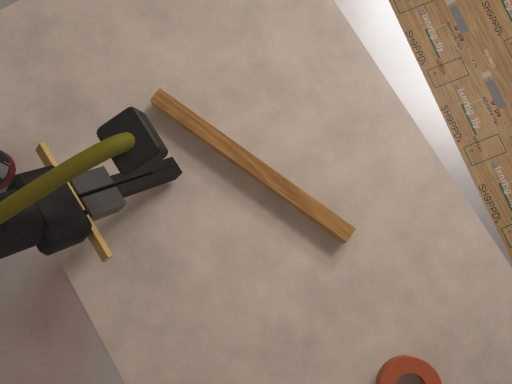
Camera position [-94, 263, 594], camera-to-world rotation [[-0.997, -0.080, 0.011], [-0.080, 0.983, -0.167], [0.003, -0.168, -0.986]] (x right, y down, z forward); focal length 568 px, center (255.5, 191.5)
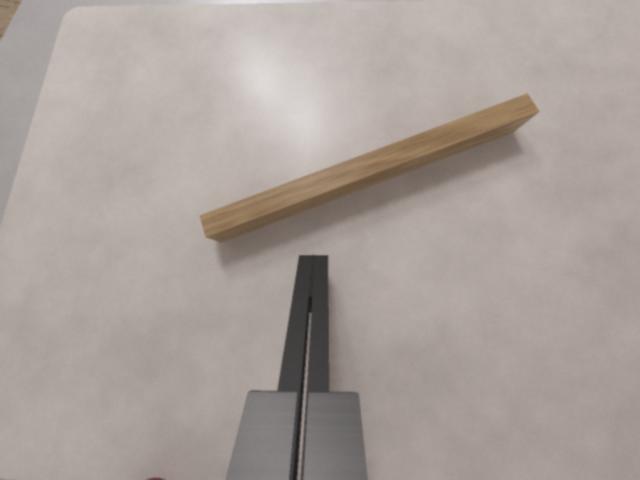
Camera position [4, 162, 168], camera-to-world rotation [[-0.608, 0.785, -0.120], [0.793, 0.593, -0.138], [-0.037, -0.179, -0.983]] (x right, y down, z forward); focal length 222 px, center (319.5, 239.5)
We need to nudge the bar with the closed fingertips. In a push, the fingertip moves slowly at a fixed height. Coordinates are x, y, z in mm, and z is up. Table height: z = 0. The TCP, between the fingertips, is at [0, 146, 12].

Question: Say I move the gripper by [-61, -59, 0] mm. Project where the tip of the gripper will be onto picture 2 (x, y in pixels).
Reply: [302, 152]

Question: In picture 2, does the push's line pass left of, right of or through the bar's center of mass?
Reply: Left of it

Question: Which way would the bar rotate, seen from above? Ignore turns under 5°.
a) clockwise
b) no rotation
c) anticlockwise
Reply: a

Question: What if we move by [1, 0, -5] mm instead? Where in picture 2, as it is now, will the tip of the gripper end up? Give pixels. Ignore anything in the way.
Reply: [313, 264]
